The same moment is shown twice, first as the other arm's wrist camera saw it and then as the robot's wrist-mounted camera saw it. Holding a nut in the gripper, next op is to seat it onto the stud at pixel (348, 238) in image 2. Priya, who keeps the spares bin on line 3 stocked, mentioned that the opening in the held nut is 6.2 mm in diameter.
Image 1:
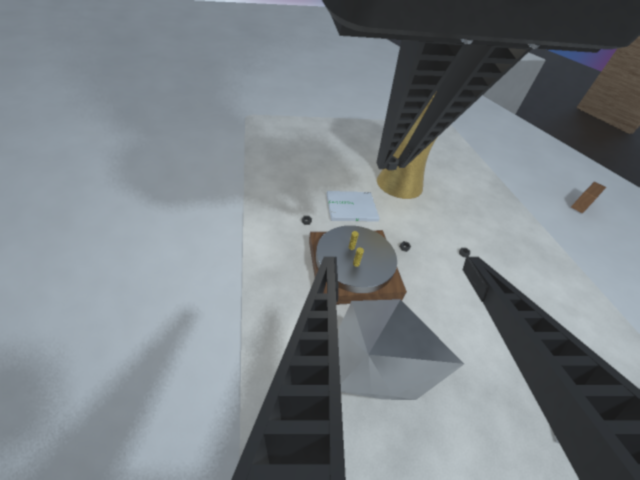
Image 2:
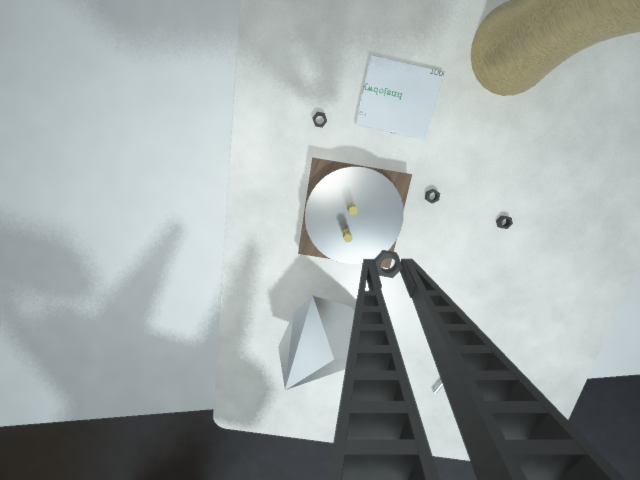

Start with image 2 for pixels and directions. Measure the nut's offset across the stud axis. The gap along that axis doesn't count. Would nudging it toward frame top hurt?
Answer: Yes
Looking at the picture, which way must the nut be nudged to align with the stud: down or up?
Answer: Down
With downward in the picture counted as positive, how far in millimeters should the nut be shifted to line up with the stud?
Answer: +8.5 mm
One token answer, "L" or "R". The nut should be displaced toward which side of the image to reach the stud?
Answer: L
